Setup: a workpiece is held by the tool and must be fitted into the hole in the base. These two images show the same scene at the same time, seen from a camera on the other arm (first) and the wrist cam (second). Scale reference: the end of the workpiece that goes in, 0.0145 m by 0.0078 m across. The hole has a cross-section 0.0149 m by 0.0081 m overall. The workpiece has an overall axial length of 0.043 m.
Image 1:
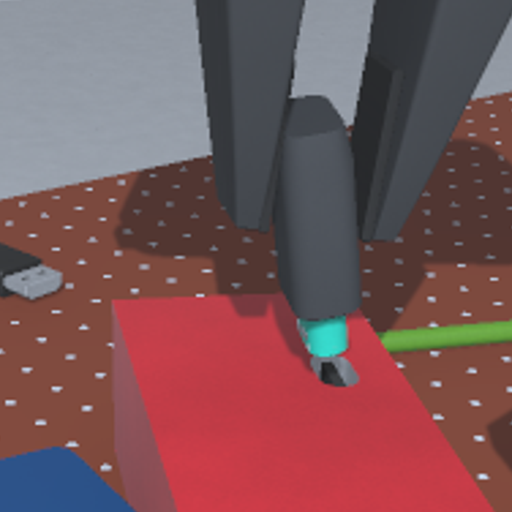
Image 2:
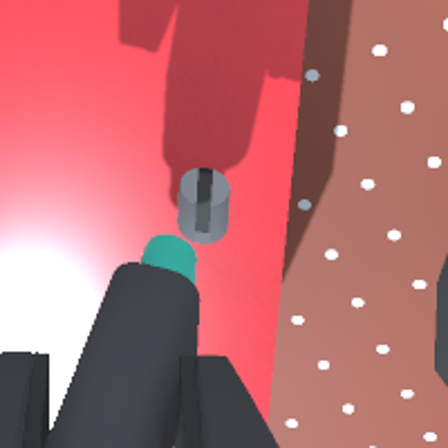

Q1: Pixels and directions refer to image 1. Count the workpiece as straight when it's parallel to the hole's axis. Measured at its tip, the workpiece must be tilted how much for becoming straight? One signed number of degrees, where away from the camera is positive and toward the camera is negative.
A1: -6°
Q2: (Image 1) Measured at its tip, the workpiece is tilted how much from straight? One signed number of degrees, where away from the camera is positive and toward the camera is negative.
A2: +6°
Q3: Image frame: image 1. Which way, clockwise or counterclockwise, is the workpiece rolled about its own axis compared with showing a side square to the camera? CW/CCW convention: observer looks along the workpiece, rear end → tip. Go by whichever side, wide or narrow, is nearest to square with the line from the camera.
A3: Counterclockwise
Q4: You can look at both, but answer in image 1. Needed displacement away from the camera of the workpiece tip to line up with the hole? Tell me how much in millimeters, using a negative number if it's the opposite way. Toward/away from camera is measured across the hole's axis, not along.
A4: 6
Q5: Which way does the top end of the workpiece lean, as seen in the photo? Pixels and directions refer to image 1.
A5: Left
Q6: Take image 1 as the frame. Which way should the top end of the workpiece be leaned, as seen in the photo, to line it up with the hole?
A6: Right
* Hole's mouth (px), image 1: [334, 370]
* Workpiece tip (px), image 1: [323, 338]
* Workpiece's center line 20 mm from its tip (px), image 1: [315, 241]
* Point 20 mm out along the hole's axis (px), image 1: [342, 273]
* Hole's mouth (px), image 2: [203, 206]
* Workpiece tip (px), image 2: [171, 269]
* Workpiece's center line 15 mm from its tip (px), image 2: [145, 348]
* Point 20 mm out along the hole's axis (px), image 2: [197, 299]
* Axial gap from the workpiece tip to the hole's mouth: 9 mm
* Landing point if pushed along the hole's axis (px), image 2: [175, 229]
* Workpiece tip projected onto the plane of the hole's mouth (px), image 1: [319, 382]
